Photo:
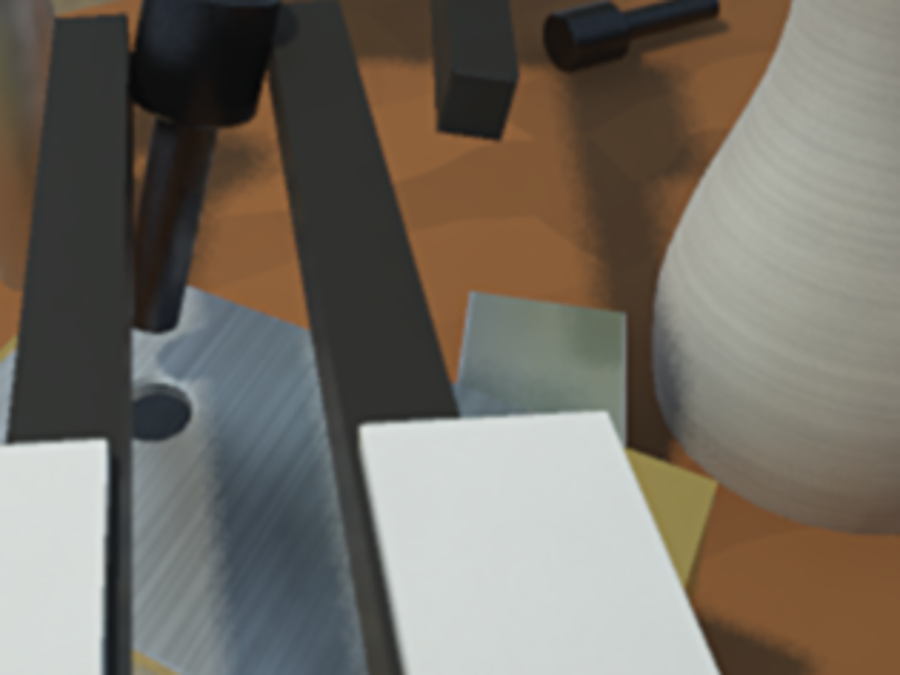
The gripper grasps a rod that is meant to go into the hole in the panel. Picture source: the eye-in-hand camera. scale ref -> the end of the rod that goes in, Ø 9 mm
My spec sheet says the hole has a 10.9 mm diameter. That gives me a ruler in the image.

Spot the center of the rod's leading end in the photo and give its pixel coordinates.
(148, 316)
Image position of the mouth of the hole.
(154, 408)
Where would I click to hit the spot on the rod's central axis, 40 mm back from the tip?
(200, 56)
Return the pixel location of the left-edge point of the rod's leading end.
(117, 312)
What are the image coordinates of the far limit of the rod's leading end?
(144, 299)
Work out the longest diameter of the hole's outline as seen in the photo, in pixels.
77 px
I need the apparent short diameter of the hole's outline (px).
58 px
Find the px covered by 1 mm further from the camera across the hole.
5.4
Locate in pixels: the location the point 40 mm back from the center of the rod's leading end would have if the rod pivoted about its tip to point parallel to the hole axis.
(119, 80)
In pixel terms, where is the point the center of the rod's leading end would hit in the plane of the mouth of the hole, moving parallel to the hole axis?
(155, 368)
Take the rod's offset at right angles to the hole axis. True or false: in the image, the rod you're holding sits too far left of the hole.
False
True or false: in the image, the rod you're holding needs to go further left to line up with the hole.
True
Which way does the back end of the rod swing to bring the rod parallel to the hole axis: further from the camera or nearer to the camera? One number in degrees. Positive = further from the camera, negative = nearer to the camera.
-10
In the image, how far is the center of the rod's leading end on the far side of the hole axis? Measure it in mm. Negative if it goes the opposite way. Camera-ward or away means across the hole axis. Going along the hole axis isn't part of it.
+7
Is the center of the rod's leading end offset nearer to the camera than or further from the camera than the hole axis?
further
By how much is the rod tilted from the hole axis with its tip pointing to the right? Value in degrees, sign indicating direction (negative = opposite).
-16
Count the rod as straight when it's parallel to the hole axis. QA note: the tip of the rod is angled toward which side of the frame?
Left
